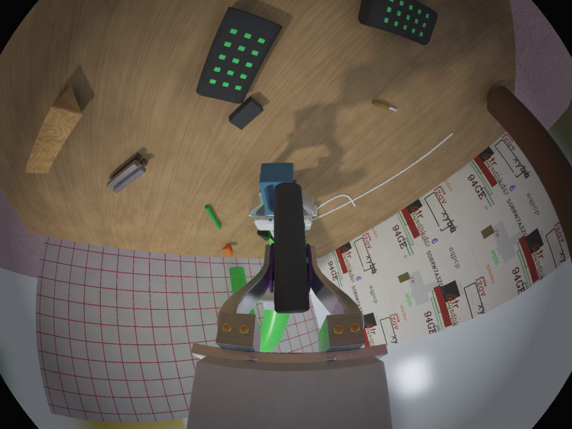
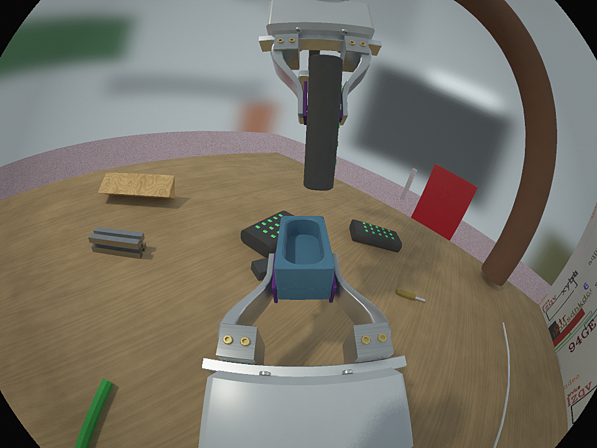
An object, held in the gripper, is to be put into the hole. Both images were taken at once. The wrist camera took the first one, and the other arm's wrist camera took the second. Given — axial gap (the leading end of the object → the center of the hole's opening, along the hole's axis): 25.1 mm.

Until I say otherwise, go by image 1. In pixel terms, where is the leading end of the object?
(287, 200)

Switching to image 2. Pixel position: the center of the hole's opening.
(303, 237)

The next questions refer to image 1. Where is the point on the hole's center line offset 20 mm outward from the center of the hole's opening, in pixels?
(277, 217)

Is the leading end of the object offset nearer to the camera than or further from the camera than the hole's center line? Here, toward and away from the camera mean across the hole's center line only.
nearer

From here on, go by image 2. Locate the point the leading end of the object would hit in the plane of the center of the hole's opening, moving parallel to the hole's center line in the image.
(316, 211)

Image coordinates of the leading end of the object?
(317, 179)

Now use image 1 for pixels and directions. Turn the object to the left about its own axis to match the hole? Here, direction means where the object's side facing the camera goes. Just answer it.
yes

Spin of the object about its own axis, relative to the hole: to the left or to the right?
right

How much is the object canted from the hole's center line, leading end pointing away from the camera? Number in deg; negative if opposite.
0

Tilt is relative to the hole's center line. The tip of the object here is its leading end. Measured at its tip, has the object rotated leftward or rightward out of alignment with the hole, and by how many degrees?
Leftward, 2°

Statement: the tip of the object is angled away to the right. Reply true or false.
false

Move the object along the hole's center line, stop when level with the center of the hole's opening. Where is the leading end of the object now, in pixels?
(287, 175)

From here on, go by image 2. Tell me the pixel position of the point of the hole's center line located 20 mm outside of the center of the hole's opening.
(303, 207)

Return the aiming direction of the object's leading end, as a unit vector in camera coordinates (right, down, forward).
[-0.04, 0.87, 0.48]

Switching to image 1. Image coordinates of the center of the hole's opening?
(278, 200)

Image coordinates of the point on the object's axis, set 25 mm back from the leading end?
(288, 229)

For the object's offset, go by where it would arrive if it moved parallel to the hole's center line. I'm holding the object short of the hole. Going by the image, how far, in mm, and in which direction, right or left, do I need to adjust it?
8.1 mm, left

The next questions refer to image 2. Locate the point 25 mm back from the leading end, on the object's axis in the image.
(319, 145)
